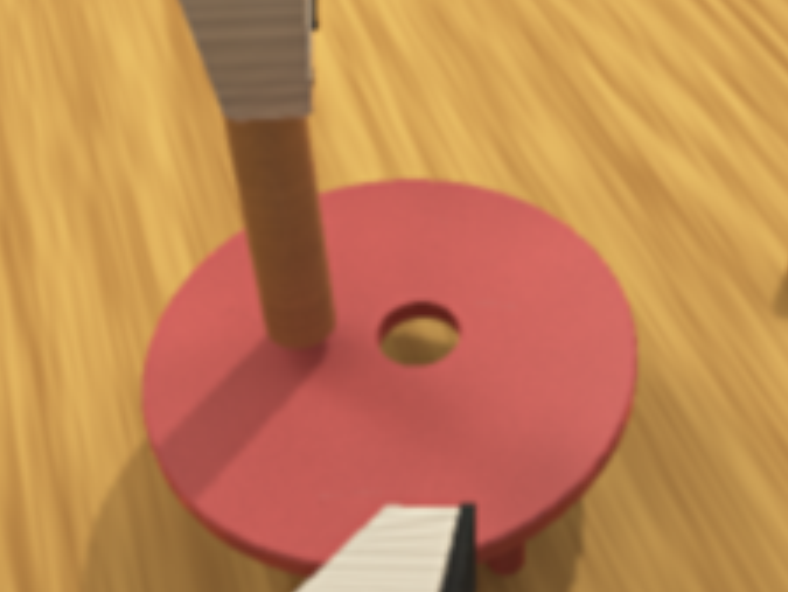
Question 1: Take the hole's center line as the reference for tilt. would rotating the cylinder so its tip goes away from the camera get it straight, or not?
yes
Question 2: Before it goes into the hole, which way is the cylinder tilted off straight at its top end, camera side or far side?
Far side
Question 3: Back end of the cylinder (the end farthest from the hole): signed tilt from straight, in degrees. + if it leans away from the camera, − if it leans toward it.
3°
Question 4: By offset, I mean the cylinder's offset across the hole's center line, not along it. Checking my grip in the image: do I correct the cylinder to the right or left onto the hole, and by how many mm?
Right, 14.2 mm
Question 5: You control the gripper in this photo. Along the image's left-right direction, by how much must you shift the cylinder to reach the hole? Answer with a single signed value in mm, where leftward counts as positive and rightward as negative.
-14.2 mm
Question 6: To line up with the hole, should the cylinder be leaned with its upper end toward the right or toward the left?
Its upper end should be leaned toward the left.
